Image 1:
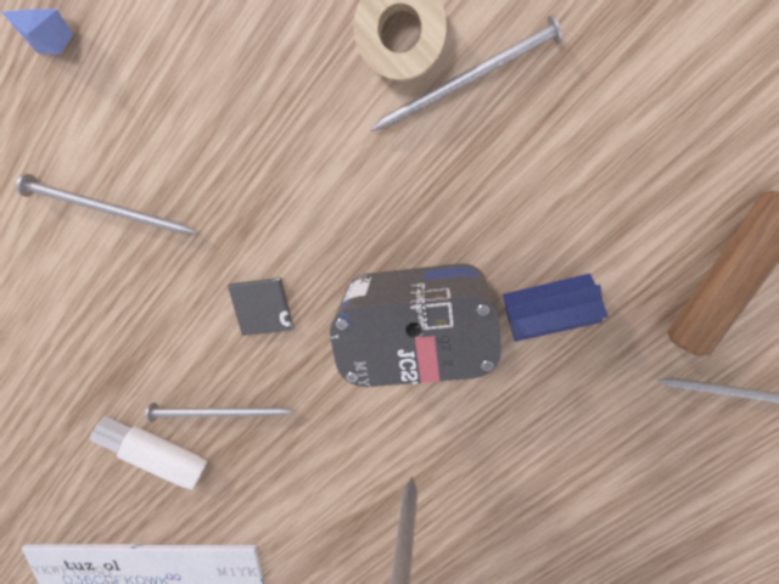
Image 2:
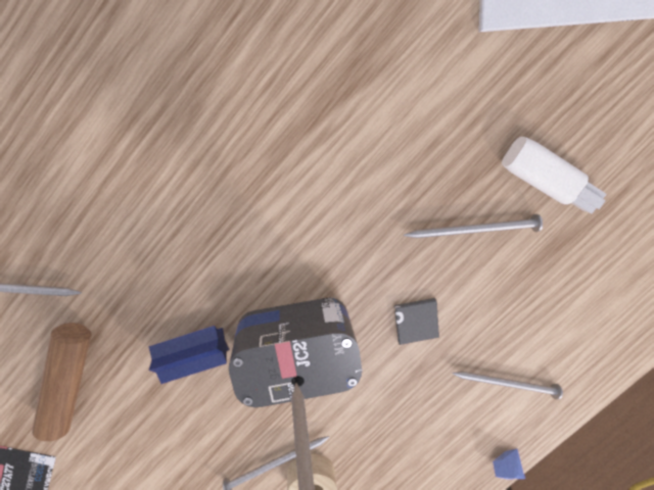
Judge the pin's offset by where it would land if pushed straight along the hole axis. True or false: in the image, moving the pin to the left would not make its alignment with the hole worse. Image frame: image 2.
False
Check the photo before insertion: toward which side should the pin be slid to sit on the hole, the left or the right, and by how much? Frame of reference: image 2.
The right, 0.7 mm
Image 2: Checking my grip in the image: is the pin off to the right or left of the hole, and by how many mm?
Left, 0.7 mm
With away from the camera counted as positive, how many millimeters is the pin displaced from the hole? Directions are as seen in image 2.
-29.9 mm
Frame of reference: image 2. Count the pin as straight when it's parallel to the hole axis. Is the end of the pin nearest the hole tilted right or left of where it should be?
left
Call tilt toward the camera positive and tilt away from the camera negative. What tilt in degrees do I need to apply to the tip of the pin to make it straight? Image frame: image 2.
-6°
